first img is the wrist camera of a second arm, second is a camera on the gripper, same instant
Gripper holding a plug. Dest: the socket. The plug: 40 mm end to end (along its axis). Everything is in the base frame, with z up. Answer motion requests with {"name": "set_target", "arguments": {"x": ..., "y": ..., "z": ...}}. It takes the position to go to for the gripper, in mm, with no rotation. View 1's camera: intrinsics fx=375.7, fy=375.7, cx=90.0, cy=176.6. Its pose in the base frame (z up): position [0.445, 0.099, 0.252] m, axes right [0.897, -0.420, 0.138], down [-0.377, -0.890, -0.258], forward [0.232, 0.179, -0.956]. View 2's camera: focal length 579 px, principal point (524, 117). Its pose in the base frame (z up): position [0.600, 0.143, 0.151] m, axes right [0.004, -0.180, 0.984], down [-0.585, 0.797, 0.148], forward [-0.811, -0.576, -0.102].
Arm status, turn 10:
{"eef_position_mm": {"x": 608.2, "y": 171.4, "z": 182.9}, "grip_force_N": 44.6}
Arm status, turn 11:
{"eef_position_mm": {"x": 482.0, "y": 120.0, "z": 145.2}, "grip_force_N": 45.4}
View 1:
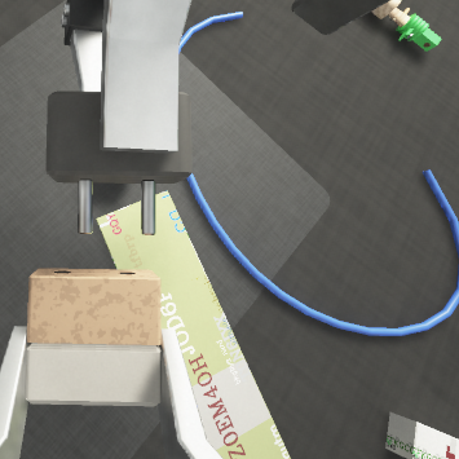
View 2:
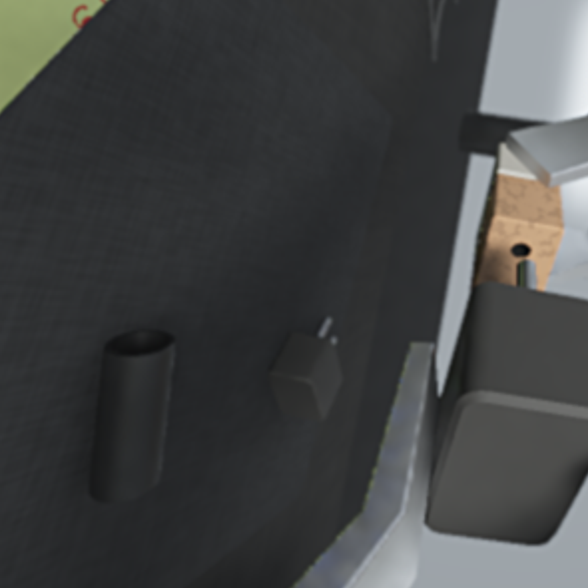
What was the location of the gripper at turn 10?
{"x": 608.2, "y": 171.4, "z": 182.9}
